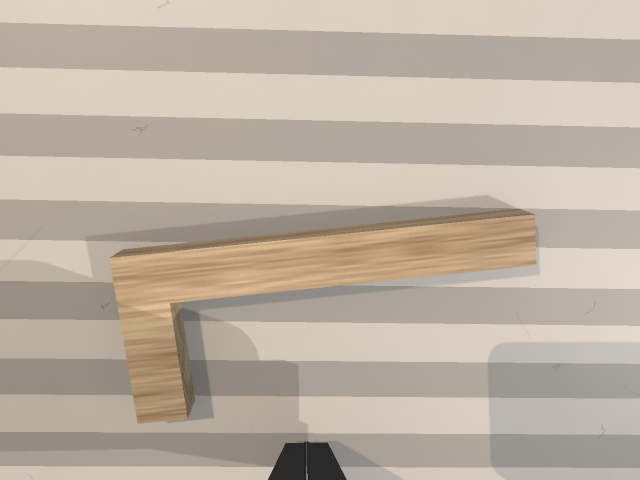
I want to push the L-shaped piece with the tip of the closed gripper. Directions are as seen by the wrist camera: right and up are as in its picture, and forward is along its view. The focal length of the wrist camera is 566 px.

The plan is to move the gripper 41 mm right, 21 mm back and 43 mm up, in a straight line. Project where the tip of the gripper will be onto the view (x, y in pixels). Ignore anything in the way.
[460, 330]

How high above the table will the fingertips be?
20 mm

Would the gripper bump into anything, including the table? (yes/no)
no

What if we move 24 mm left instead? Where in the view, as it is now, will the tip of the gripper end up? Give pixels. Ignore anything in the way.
[228, 462]

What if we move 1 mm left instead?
[303, 462]
